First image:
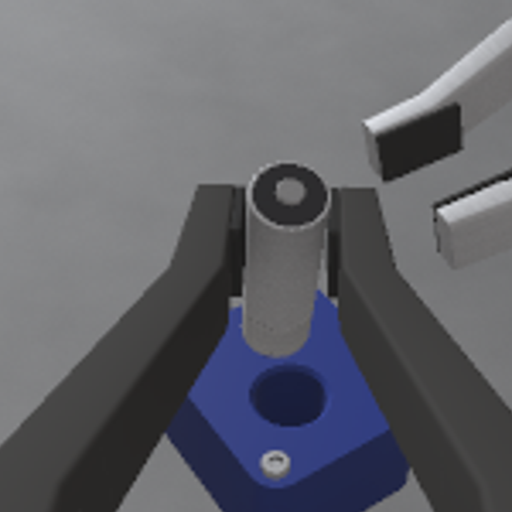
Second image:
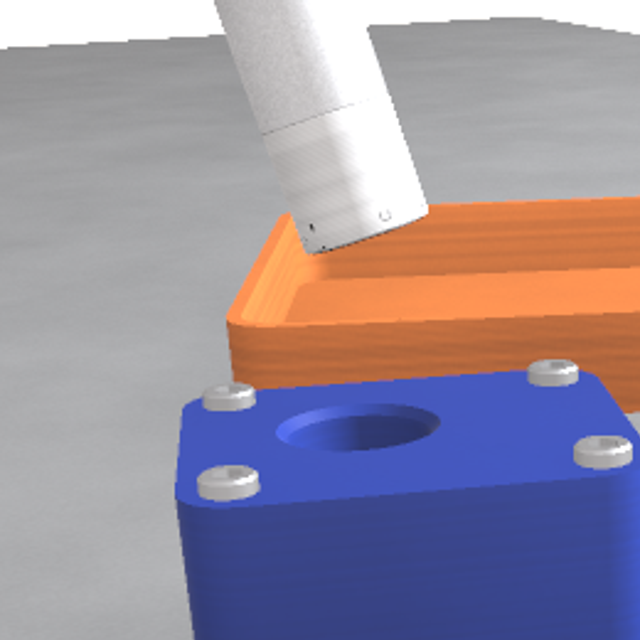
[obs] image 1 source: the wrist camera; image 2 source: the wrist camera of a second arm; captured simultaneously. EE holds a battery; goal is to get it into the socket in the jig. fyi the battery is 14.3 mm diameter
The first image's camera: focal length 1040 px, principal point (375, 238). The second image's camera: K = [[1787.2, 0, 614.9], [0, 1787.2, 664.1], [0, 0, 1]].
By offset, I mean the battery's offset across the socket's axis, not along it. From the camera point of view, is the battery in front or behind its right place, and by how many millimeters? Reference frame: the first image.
Behind, 1 mm
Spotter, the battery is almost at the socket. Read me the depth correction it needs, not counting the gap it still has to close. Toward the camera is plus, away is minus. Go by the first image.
+1 mm
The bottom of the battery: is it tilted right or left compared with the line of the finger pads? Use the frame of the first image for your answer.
left
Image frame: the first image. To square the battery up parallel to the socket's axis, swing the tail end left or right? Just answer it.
left
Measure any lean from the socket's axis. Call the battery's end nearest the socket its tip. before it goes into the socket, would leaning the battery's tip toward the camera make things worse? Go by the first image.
no
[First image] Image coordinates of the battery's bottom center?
(275, 327)
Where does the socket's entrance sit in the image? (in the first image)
(290, 395)
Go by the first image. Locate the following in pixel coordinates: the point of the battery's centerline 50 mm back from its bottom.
(290, 194)
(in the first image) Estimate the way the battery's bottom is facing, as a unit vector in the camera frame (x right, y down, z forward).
[-0.13, 0.52, 0.84]
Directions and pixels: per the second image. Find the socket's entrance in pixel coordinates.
(358, 426)
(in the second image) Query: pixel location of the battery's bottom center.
(368, 235)
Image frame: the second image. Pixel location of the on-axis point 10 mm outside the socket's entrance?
(351, 339)
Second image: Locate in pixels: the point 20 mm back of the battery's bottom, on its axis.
(303, 51)
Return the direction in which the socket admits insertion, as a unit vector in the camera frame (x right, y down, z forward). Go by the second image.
[0.02, 0.91, 0.41]
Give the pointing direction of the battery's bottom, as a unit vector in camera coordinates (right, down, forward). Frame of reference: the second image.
[0.30, 0.90, 0.32]
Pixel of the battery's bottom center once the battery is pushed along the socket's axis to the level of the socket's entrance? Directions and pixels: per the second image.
(382, 418)
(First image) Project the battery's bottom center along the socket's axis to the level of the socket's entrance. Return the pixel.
(273, 391)
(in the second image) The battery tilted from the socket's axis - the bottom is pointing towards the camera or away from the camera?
towards
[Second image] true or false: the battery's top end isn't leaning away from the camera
false
